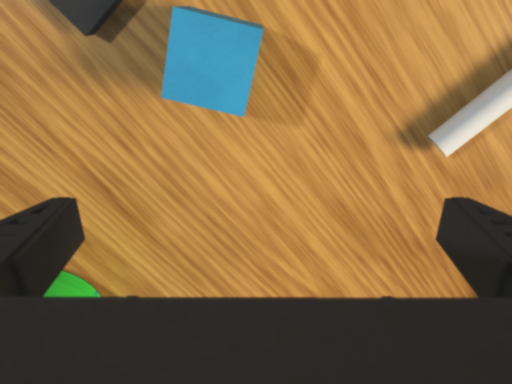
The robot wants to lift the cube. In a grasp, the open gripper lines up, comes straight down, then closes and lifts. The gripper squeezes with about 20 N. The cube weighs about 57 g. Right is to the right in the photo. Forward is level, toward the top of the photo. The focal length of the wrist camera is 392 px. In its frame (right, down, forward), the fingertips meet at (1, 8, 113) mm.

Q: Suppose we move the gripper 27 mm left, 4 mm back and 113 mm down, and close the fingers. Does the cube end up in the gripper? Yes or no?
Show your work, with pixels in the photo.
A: Open fingertips: (117, 124) and (303, 123)
Their height above the table: 13 mm
Way in: clear.
Between the pads: nothing. They close 4 mm to the side of it.
Answer: No
